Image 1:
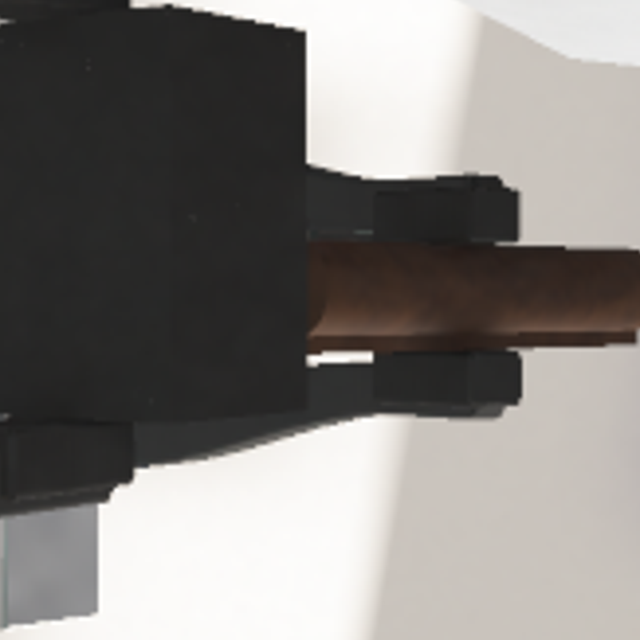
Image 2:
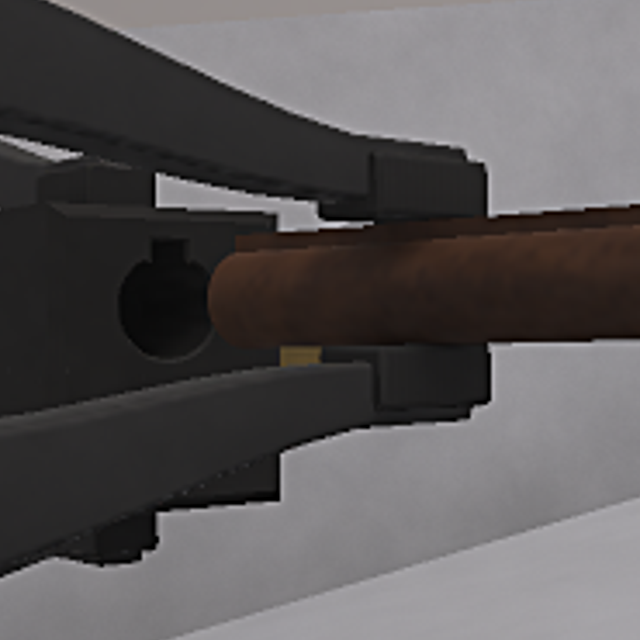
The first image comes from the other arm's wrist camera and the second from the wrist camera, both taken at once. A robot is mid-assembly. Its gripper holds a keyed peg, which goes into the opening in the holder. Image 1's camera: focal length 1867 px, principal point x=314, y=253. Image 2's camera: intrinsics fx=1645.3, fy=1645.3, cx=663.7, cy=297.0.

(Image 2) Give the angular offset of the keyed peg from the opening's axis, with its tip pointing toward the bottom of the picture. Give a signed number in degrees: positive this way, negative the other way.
0
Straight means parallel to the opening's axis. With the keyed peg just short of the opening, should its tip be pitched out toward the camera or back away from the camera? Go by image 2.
Back away from the camera
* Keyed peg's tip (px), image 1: x=294, y=288
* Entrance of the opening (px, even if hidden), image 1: x=190, y=285
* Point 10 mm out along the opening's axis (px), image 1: x=248, y=284
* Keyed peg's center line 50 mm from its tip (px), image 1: x=584, y=290
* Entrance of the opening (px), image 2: x=169, y=307
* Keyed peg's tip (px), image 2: x=246, y=300
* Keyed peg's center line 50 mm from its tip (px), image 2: x=602, y=284
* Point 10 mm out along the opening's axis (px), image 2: x=209, y=305
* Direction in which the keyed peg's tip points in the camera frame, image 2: [-0.83, 0.03, 0.56]
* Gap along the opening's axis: 1.83 cm
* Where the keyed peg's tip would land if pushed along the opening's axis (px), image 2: x=170, y=303
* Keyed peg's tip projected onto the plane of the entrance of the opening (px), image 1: x=191, y=289
